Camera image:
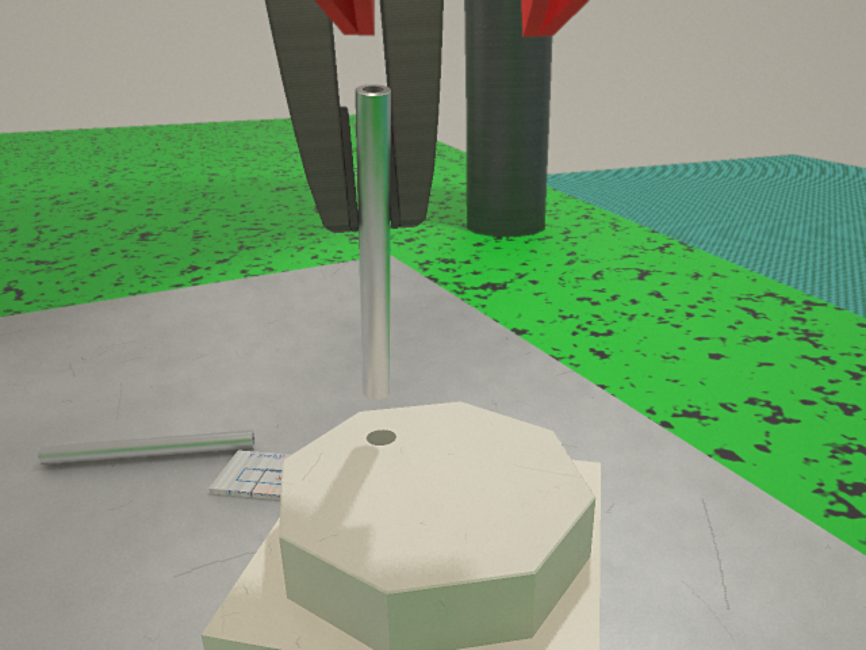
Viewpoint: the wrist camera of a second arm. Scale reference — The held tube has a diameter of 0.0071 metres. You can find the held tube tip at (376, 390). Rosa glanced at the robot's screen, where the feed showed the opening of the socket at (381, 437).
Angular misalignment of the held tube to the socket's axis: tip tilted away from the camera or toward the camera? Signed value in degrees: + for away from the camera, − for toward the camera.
12
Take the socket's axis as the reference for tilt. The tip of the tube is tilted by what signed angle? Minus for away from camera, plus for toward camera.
-12°
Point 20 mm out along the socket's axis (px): (377, 369)
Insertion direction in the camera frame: [0.02, 0.92, 0.39]
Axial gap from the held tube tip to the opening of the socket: 14.0 mm
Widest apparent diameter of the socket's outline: 30 px
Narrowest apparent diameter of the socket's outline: 16 px
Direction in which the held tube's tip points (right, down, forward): [-0.04, 0.82, 0.58]
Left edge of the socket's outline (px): (366, 438)
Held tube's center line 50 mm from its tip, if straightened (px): (365, 198)
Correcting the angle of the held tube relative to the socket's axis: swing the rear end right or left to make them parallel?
Left
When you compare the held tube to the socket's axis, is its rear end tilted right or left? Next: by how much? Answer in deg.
Right, 2 deg
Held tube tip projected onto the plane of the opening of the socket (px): (378, 437)
